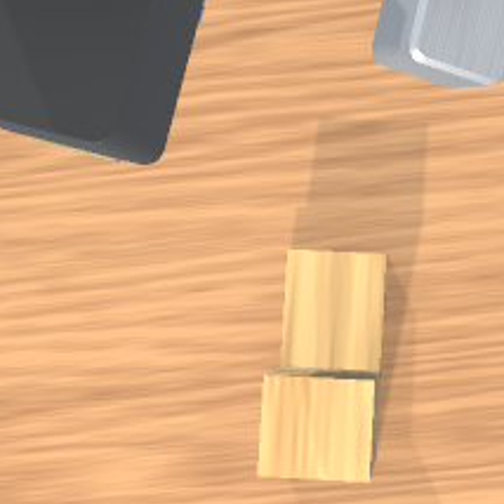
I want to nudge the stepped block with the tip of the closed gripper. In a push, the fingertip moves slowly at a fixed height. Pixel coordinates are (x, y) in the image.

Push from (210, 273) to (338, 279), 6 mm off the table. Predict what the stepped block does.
It slides, and turns clockwise by about 30° (seen from above).
